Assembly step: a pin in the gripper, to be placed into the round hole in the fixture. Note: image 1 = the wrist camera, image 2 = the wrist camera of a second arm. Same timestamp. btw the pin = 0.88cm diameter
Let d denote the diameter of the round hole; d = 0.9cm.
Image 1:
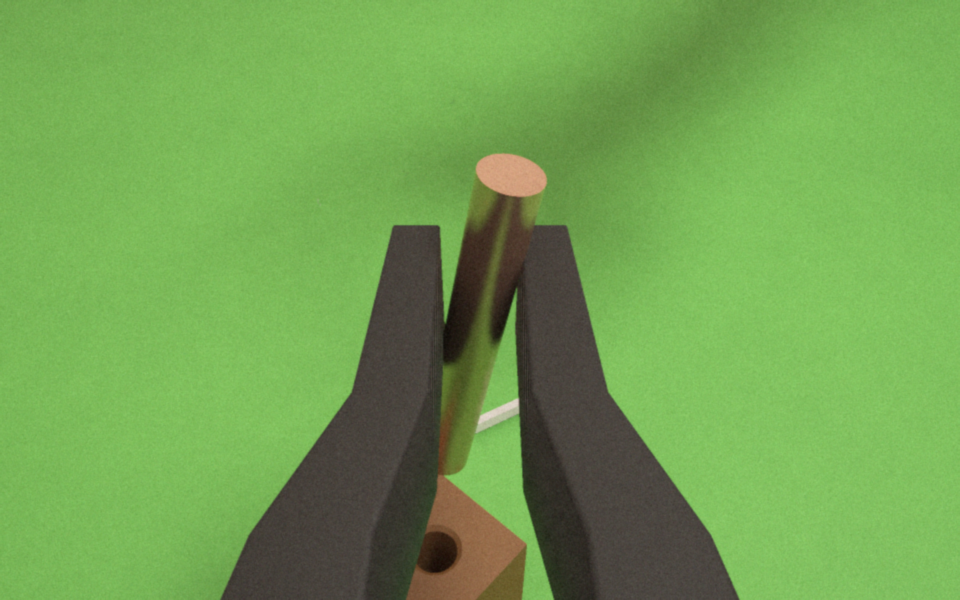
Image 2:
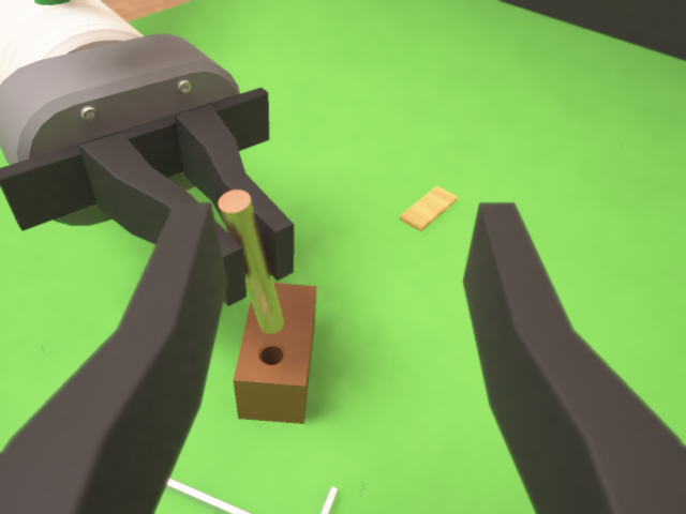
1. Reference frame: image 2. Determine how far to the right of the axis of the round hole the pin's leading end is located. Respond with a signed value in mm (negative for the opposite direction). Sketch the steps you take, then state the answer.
Lower end at x=272, y=323, round hole at x=271, y=354
Gap along the axis ≈ 26.3 mm
Pushed straight in, it lands at x=273, y=365
Its miss has a component of 1.1 px to the right
Scale that way ≈ 2.56 px/mm
Offset = 1.1 / 2.56 = 0.4 mm
So: 0.4
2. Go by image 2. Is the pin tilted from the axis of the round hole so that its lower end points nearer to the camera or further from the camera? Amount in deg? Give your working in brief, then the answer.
If it were straight, the pin would be seen about 38° from end-on
It's seen about 34° from end-on
Its back end leans 38 - 34 = 4° nearer to the camera, so its lower end points further from the camera
So: Further, 4°
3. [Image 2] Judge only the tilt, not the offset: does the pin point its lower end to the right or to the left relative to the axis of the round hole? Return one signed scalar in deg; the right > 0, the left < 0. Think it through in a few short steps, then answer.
Lower end at x=272, y=323
50 mm back along its center line: x=242, y=229
If it were straight, that would be at x=268, y=217
The difference has a component of 25.9 px to the left
At about 3.49 px/mm, that's 25.9 / 3.49 = 7.4 mm
Its back end leans asin(7.4 / 50) = 9° that way, so its lower end points to the right
So: 9
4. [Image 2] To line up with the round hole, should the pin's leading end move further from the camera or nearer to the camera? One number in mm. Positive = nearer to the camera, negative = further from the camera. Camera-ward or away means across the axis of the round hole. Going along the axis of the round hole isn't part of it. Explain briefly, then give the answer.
Image 2: lower end at x=272, y=323, round hole at x=271, y=354
Image 1: lower end at x=444, y=454, round hole at x=435, y=549
Let g be the gap along the axis, d the offset away from image 2's camera, and s the offset to the right in image 2
s ≈ 0.4 mm
In image 2 it looks 10.8 mm out along the axis: 0.58 g + 0.82 d = 10.8
In image 1 it looks 16.0 mm out along the axis: 0.46 g - 0.68 d + 0.57 s = 16.0
Solving: g = 26.3 mm, d = -5.4 mm
So: -5.4
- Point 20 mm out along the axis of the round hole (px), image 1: x=430, y=496
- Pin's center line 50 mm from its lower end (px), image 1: x=494, y=244
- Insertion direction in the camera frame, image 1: [0.00, 0.72, 0.69]
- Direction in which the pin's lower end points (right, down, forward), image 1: [-0.17, 0.70, 0.69]
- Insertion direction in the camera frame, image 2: [-0.07, 0.70, 0.71]
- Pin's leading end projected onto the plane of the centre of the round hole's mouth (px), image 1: x=448, y=528
